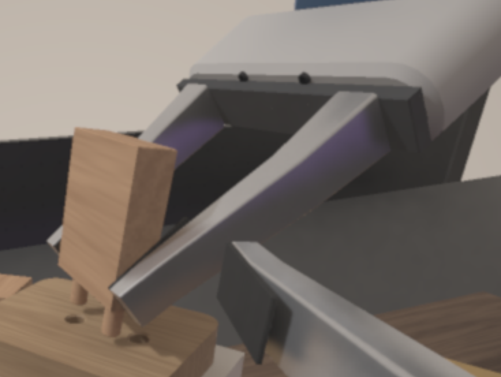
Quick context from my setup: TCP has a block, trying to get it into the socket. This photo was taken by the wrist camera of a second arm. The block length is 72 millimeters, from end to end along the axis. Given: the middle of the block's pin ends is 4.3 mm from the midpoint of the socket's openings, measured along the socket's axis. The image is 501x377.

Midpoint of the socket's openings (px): (106, 327)
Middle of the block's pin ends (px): (93, 317)
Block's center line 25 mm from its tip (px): (102, 260)
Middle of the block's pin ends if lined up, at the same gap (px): (106, 318)
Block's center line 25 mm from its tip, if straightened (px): (93, 261)
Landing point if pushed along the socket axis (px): (93, 326)

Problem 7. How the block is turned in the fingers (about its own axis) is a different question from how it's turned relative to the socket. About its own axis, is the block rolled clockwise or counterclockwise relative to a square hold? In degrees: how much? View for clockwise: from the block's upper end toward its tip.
0°

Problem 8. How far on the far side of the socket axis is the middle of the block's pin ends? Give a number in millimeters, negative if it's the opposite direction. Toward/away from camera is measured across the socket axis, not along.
1.5

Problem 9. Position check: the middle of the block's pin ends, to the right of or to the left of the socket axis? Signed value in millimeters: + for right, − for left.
-5.4

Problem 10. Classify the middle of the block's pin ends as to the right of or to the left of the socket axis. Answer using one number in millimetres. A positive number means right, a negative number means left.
-5.4

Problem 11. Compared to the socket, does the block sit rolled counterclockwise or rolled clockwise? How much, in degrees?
Clockwise, 32°

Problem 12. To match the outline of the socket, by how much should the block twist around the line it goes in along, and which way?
Anticlockwise, 32°.

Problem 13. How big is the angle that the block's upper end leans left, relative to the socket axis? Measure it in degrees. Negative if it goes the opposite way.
-8
